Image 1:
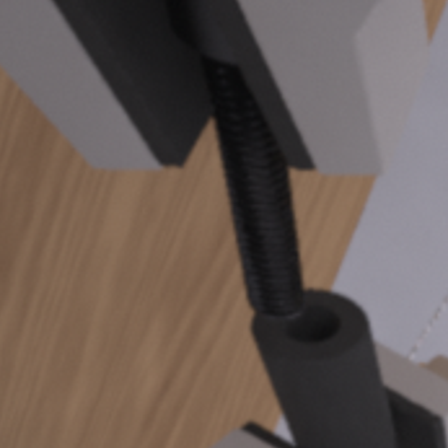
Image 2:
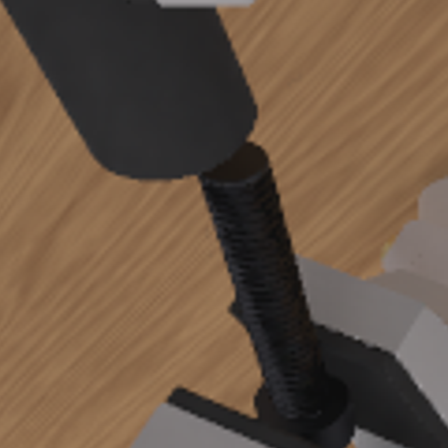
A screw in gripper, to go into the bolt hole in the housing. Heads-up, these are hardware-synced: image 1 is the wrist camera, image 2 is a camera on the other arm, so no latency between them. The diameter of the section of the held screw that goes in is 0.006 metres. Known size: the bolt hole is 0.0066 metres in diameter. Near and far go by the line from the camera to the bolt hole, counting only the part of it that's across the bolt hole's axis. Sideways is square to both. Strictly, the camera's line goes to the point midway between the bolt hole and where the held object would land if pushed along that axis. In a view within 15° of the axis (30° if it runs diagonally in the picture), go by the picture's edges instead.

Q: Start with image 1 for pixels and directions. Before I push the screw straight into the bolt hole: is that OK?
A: No. Swing the screw's back end 7 degrees left, pivoting on its leading end. Move the screw 2.7 mm right and 0.7 mm to the far side. Then slide it straight in.

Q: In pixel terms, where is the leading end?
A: (277, 304)

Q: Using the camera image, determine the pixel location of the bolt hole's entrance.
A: (310, 323)

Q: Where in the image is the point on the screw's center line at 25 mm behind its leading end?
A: (241, 77)

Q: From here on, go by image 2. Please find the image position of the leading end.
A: (231, 159)

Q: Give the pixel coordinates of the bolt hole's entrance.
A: (175, 127)

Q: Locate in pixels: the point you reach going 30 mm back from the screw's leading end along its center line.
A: (304, 408)

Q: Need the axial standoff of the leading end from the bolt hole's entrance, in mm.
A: 4.0 mm

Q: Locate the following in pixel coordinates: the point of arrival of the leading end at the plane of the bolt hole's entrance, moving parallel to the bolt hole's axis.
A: (211, 118)

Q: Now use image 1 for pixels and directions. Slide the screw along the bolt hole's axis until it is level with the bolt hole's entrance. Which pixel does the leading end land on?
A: (286, 330)
